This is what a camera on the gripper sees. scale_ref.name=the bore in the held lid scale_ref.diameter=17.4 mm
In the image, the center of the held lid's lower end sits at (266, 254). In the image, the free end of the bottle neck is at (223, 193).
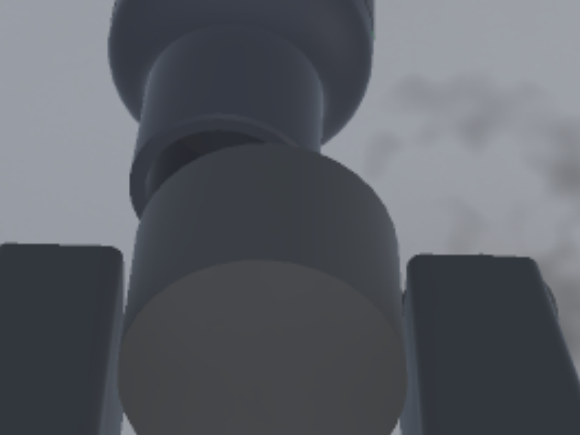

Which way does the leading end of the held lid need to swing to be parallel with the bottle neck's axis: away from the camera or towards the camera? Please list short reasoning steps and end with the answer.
Leading end at (266, 254)
10 mm back along its center line: (263, 332)
If it were straight, that would be at (258, 342)
The difference has a component of 9.4 px towards the camera
At about 10.48 px/mm, that's 9.4 / 10.48 = 0.9 mm
Its rear end leans asin(0.9 / 10) = 5° that way, so its leading end points away from the camera
Answer: towards
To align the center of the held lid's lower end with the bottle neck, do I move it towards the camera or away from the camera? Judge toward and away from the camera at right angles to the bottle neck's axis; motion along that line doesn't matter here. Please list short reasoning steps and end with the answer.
Leading end at (266, 254), bottle neck at (223, 193)
Gap along the axis ≈ 11.5 mm
Pushed straight on, it lands at (274, 165)
Its miss has a component of 33.8 px towards the camera
Scale that way ≈ 9.74 px/mm
Offset = 33.8 / 9.74 = 3.5 mm
Answer: away
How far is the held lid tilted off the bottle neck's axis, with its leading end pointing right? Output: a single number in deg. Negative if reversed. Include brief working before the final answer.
Leading end at (266, 254)
10 mm back along its center line: (263, 332)
If it were straight, that would be at (258, 342)
The difference has a component of 3.6 px right
At about 13.82 px/mm, that's 3.6 / 13.82 = 0.3 mm
Its rear end leans asin(0.3 / 10) = 2° that way, so its leading end points left
Answer: -2
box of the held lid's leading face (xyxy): [134, 141, 398, 361]
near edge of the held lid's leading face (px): (278, 141)
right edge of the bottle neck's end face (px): (317, 203)
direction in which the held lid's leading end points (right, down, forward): [0.05, -0.45, 0.89]
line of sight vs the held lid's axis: 34°
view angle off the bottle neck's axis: 38°
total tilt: 5°
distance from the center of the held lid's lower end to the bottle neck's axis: 5.2 mm
